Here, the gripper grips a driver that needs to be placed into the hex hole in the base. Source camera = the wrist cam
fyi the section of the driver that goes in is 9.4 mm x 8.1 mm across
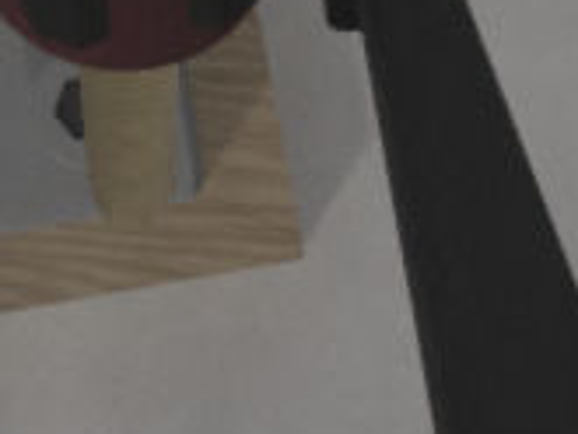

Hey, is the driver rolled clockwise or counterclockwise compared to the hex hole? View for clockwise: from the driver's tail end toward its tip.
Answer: clockwise
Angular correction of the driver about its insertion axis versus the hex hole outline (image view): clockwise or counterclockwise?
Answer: counterclockwise
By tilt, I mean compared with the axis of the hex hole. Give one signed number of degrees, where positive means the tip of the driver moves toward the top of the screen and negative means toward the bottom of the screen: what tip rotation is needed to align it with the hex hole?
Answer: 21.1
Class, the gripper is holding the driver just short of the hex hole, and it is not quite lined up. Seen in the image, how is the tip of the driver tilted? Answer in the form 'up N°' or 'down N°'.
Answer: down 21.1°
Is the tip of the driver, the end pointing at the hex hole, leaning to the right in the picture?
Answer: No
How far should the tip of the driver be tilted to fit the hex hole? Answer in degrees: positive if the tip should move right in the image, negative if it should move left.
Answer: +3.0°
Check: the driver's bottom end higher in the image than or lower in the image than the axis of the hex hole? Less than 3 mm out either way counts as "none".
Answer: lower
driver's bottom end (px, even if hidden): [132, 193]
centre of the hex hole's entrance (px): [87, 107]
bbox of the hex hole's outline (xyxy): [54, 74, 120, 140]
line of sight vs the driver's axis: 17.3°
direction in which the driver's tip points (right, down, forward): [0.01, 0.51, 0.86]
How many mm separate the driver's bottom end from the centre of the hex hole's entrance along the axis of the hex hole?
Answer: Can't tell exactly when looking along the axis: roughly 37 to 66 mm. A side view would settle it.
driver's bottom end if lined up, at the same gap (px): [41, 119]
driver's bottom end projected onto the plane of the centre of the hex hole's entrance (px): [159, 165]
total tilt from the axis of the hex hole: 21.4°
